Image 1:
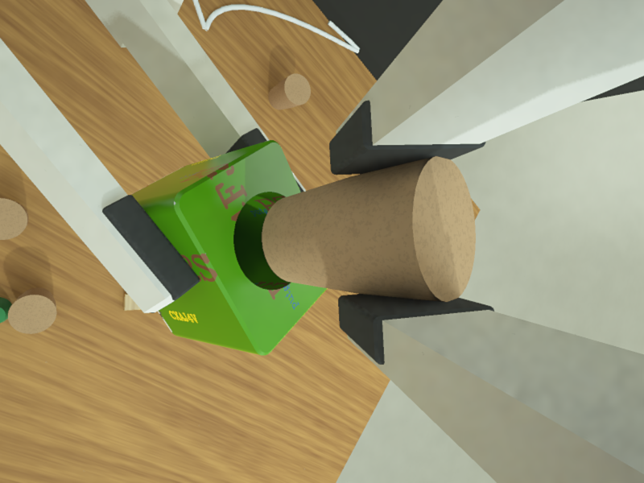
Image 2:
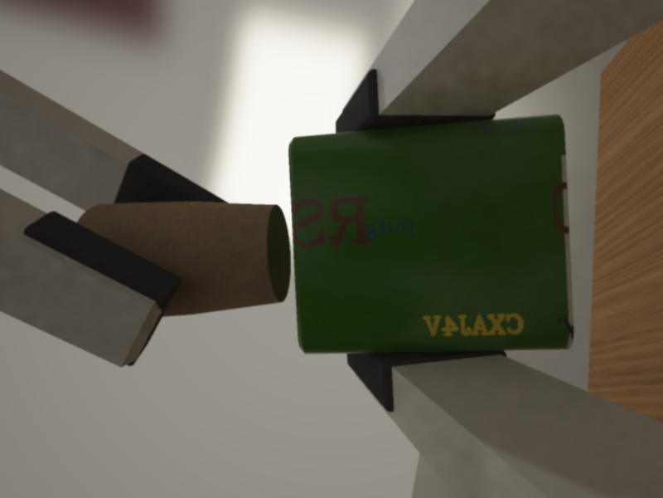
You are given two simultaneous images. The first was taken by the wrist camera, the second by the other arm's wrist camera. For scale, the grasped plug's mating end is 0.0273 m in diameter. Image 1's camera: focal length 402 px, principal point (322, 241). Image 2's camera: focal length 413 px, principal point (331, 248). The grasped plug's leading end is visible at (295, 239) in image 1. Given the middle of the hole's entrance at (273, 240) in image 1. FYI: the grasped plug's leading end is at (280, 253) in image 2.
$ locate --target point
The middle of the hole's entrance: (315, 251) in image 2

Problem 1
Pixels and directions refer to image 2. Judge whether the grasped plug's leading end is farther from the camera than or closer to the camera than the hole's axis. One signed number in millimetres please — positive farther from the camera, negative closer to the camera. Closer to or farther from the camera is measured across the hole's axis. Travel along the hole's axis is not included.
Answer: 0
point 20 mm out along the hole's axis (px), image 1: (327, 237)
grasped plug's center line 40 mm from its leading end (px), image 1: (433, 229)
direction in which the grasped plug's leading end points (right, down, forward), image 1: [-0.75, 0.05, 0.66]
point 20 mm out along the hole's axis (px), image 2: (233, 255)
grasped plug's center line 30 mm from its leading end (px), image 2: (160, 259)
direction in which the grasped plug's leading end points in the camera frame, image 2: [0.99, -0.05, -0.12]
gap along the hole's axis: 8 mm
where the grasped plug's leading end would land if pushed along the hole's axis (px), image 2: (315, 251)
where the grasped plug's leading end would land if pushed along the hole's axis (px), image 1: (274, 240)
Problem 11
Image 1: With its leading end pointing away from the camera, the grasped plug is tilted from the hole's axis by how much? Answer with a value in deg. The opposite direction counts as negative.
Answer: 0
